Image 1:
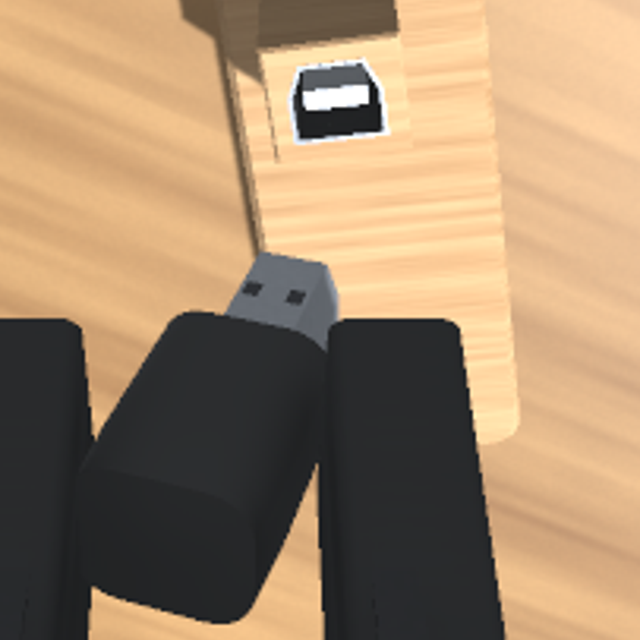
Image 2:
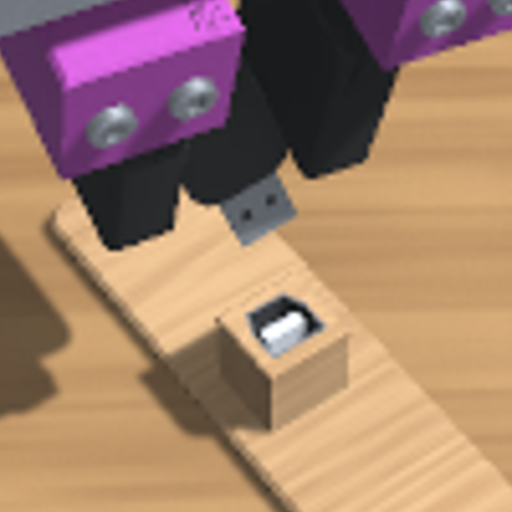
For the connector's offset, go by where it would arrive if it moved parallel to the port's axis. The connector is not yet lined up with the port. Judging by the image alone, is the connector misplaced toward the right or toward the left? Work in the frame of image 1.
Toward the left

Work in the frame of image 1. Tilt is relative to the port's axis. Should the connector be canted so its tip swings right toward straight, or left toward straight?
Left

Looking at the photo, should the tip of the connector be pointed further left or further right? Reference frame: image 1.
It should be pointed further left.

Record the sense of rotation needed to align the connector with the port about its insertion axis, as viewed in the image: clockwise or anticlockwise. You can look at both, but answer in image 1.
anticlockwise

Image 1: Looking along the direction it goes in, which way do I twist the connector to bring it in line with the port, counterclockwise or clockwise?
Twist it 9° counterclockwise.

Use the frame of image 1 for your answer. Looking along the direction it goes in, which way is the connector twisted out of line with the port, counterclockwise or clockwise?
It's twisted 9° clockwise out of line.

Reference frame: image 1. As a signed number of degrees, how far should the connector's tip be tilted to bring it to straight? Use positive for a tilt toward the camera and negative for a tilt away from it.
+4°

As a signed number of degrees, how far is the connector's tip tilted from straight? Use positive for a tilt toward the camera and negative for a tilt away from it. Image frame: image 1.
-4°

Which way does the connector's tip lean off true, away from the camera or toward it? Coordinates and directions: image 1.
Away

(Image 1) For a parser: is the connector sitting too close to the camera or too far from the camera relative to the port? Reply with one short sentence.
It is too far from the camera.

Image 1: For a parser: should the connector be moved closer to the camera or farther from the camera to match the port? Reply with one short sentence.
It should be moved closer to the camera.
